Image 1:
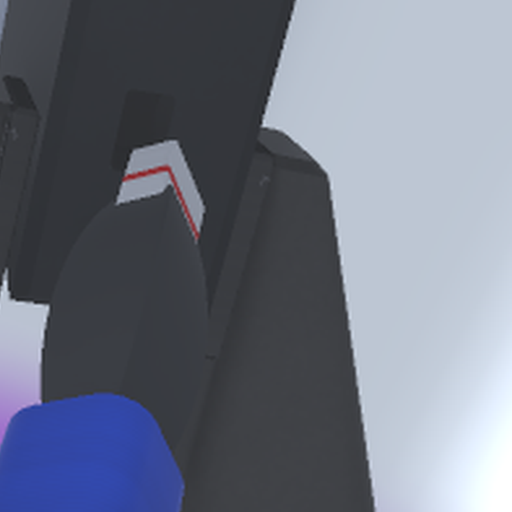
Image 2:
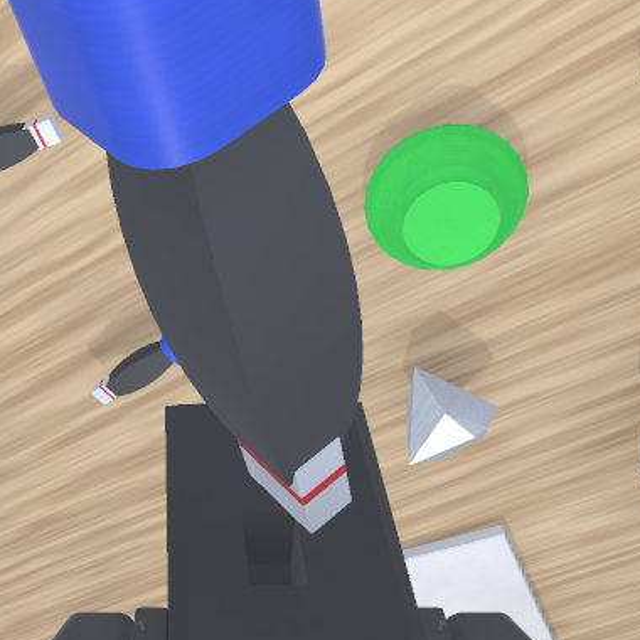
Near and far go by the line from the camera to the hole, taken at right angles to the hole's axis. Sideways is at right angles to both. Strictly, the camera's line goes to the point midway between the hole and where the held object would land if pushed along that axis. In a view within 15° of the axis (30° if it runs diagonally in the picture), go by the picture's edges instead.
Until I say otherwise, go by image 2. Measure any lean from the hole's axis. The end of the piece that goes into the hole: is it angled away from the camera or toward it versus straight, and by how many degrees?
Away from the camera, 15.4°
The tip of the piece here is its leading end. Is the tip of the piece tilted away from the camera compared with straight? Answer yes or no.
yes
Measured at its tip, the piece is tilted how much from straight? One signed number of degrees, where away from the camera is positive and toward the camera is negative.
+15.4°
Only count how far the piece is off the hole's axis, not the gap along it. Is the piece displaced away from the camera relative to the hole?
No
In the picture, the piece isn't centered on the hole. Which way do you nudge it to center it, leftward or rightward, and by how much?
Leftward, 1 mm
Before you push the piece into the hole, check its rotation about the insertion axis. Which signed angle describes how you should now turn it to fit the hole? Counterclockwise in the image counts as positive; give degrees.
-33.3°
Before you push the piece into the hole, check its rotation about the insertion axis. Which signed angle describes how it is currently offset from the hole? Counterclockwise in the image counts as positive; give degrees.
+33.3°
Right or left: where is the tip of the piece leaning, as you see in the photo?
right
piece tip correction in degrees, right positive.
-11.3
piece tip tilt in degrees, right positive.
11.3
